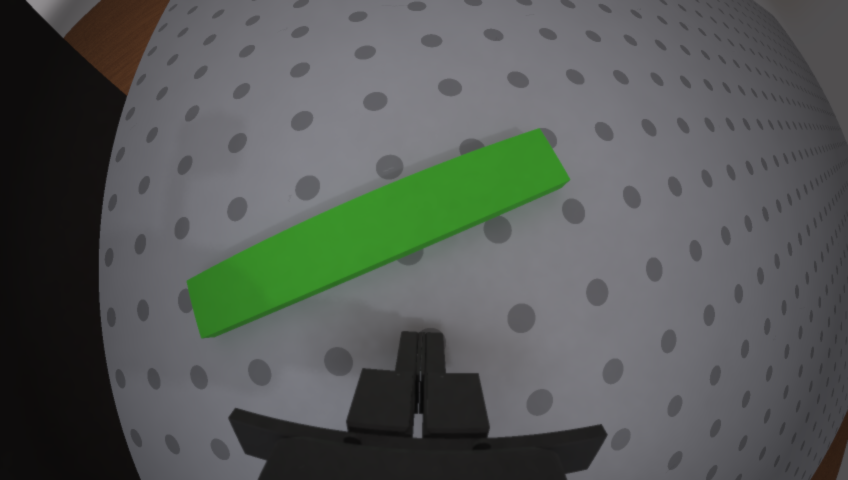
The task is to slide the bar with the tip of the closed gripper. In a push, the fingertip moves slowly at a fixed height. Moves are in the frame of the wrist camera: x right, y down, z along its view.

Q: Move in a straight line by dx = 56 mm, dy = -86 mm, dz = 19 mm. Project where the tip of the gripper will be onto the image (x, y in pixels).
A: (530, 169)

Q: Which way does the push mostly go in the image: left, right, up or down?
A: up

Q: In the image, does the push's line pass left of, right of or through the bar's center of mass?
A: Right of it

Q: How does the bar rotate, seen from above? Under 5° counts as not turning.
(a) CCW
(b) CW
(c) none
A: a

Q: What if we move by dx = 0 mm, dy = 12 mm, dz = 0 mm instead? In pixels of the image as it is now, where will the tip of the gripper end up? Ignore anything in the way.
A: (421, 374)
